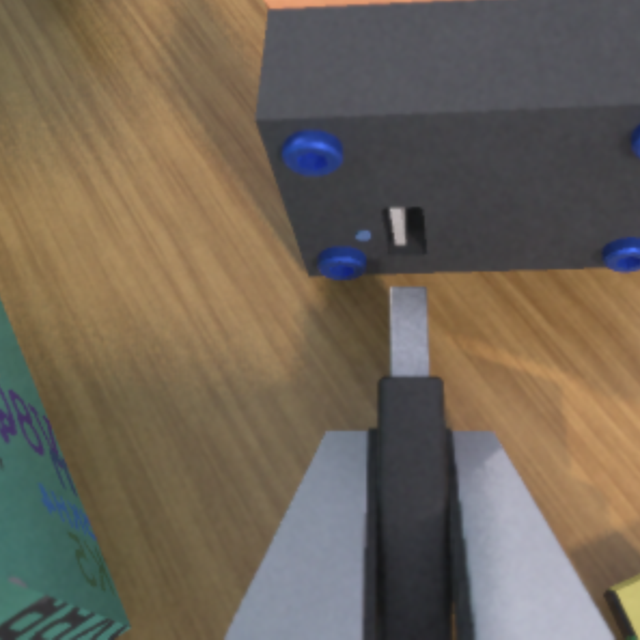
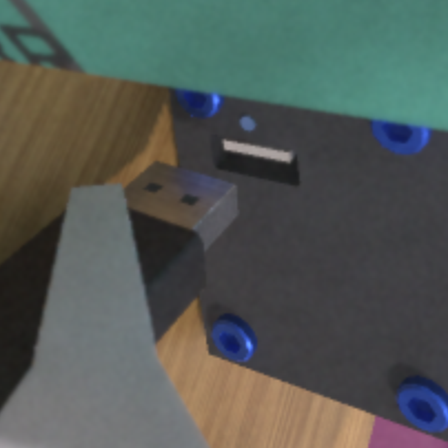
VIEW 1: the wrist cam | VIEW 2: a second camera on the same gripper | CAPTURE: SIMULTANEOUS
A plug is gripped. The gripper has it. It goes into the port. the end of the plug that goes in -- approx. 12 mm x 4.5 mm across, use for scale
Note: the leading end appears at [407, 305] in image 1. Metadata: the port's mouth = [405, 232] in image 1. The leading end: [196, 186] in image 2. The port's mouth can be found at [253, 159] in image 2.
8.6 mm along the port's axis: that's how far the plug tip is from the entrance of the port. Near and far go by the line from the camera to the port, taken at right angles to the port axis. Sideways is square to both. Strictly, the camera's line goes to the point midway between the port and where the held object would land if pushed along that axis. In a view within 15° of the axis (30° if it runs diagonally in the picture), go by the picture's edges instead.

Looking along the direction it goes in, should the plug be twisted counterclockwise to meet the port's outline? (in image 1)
Yes.

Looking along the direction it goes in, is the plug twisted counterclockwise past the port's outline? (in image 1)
No.

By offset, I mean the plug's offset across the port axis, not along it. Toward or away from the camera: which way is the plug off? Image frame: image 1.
Away from the camera

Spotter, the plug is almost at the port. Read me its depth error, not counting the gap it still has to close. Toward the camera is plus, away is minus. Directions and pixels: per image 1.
-3.7 mm

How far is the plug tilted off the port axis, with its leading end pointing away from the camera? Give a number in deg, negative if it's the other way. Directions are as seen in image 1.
0

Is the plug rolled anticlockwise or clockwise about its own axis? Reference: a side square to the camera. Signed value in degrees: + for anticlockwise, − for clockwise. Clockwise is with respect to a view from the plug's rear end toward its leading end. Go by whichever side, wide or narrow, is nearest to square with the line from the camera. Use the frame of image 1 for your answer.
-2

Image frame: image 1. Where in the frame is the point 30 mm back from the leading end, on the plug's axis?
[411, 565]

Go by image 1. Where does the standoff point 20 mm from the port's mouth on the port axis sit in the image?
[405, 384]

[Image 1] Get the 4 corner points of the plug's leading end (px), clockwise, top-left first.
[390, 285], [427, 285], [423, 324], [390, 324]

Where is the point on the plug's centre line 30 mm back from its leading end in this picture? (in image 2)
[46, 332]

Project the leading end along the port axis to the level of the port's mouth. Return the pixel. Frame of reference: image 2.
[228, 155]

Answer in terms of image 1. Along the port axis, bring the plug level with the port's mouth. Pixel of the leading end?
[407, 246]
